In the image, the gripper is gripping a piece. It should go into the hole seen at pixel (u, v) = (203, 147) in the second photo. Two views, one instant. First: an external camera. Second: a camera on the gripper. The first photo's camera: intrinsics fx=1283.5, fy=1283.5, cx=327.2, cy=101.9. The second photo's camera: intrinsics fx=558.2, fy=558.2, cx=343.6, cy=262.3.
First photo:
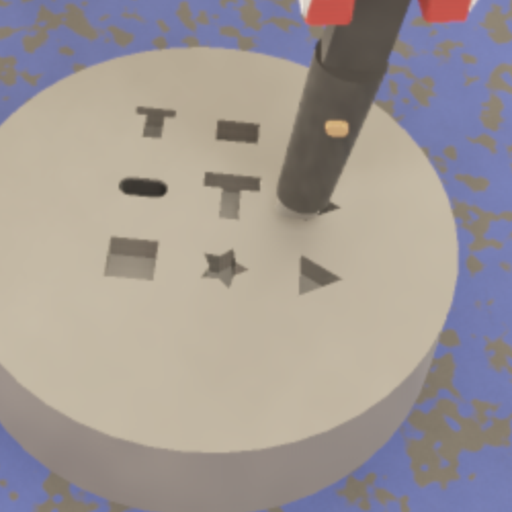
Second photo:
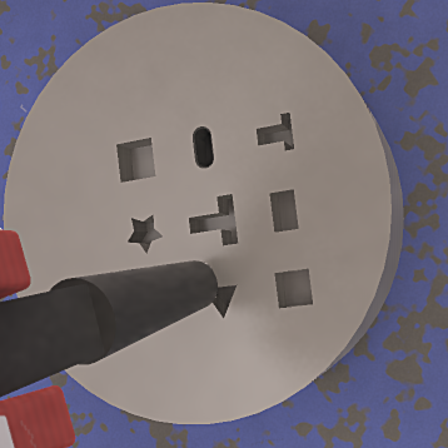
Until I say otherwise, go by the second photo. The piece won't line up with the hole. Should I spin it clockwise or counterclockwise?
Spin it 4° clockwise.

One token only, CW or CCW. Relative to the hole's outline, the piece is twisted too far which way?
CCW

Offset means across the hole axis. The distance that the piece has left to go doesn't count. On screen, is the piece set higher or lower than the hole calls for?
lower

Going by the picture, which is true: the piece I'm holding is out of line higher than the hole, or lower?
lower

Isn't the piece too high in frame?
No

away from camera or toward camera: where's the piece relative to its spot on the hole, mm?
toward camera, 7.9 mm

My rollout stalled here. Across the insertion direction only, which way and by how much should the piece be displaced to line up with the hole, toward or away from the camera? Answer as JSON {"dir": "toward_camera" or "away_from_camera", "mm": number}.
{"dir": "away_from_camera", "mm": 7.9}

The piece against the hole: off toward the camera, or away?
toward the camera

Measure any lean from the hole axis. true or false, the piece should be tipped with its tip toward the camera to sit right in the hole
true

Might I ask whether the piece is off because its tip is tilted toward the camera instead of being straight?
No

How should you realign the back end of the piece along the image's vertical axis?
Tilt it up

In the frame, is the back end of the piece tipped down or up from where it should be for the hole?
down
